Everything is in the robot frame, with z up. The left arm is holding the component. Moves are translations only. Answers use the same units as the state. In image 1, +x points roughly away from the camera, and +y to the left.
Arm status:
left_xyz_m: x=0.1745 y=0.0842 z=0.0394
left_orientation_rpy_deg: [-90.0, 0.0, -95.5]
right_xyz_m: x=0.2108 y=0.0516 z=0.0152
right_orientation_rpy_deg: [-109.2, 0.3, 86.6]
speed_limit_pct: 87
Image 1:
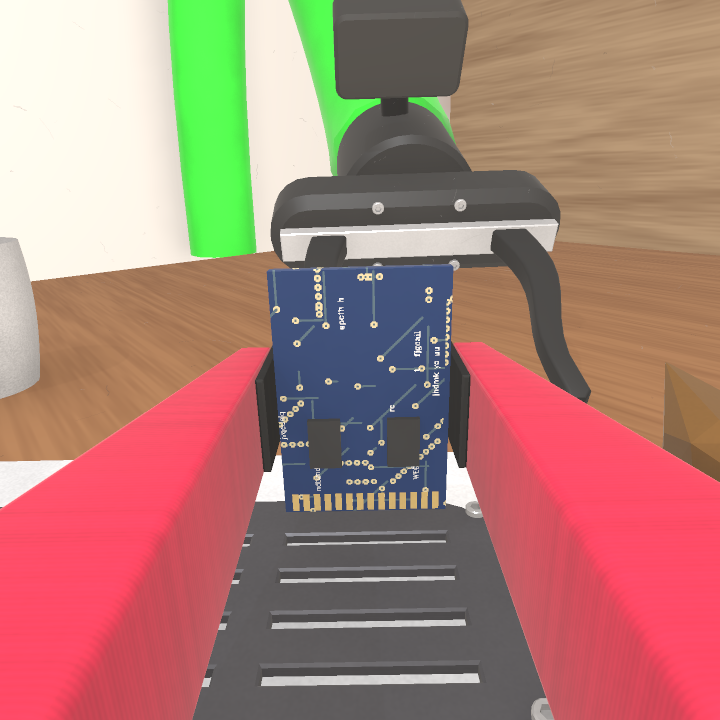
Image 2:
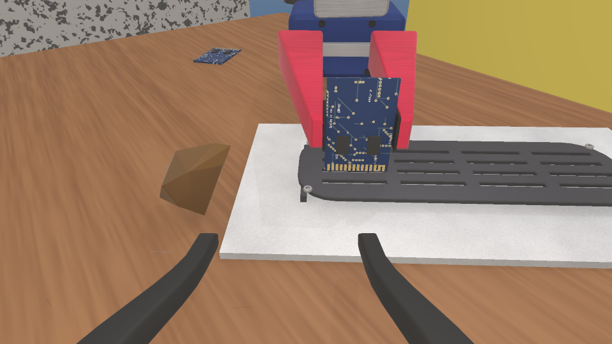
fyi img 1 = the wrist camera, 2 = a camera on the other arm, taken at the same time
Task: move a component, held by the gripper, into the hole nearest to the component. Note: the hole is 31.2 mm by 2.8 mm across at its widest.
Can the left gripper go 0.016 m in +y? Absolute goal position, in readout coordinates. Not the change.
x=0.1745 y=0.1002 z=0.0394
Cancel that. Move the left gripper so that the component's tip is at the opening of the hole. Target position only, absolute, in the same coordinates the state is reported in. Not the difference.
x=0.1745 y=0.0842 z=0.0328
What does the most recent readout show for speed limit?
87%
